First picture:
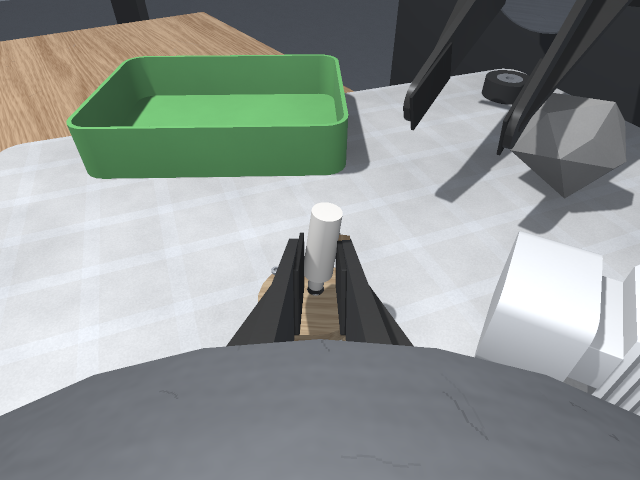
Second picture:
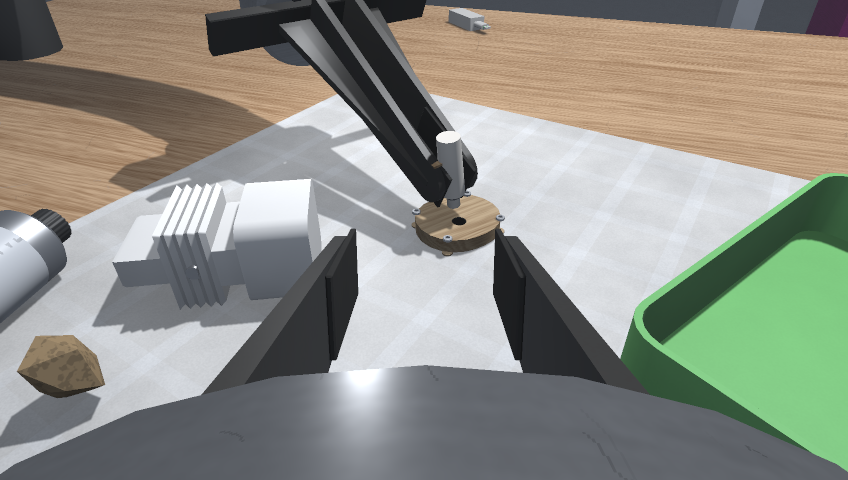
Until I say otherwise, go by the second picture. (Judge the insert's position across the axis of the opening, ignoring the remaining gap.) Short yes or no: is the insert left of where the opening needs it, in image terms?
Yes
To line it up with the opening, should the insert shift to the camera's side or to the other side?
the camera's side
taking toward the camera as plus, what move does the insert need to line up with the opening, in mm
+3.2 mm
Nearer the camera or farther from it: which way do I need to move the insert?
Nearer the camera.
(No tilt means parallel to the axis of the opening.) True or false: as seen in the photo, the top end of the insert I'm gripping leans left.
True
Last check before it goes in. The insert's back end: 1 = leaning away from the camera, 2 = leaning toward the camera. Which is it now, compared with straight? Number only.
2
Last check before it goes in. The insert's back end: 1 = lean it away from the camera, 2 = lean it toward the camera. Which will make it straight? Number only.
1
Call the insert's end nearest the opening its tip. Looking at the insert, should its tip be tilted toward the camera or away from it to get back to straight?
toward
